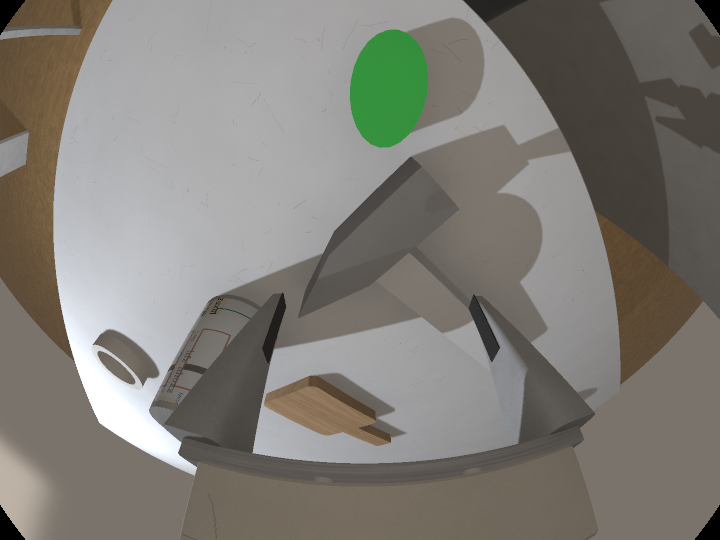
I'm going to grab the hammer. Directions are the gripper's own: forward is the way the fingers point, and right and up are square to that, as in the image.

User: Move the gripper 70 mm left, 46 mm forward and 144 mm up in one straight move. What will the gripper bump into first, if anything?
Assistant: Nothing

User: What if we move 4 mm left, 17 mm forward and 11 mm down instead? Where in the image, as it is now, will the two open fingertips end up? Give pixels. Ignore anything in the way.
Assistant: [288, 294] and [449, 296]

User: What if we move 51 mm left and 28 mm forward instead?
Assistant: [215, 265] and [362, 267]
